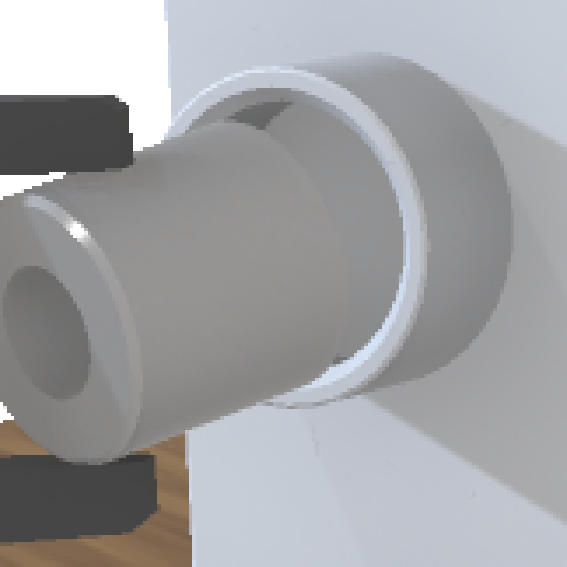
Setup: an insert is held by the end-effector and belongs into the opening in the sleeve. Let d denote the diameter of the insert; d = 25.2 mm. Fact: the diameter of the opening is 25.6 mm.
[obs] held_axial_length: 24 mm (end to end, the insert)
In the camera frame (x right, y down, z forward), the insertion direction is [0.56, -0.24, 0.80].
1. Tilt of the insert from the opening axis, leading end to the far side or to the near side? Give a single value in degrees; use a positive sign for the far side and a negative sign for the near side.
-20
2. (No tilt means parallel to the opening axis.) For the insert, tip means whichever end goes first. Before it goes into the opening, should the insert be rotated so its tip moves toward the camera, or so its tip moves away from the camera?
It should be rotated so its tip moves away from the camera.
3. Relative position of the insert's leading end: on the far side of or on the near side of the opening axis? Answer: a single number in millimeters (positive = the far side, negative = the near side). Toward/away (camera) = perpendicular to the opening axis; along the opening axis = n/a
-6
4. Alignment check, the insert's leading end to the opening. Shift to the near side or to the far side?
Far side
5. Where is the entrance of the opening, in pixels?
(279, 239)
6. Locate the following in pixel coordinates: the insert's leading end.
(256, 255)
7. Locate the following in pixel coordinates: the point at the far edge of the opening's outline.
(170, 264)
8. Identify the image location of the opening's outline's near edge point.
(392, 214)
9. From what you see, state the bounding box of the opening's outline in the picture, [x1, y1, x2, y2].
[166, 103, 395, 375]
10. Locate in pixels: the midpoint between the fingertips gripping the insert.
(139, 313)
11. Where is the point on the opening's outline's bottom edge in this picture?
(309, 373)
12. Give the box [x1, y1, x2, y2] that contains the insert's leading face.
[169, 121, 346, 388]
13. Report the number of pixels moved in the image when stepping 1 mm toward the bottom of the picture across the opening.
10.8
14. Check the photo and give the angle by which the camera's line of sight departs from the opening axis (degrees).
33°
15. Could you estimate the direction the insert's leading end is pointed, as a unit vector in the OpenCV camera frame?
[0.77, -0.36, 0.52]
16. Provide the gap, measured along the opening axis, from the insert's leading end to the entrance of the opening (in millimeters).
13 mm
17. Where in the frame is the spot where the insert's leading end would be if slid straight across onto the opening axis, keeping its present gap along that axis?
(204, 256)
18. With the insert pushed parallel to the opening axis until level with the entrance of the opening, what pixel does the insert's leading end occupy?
(330, 238)
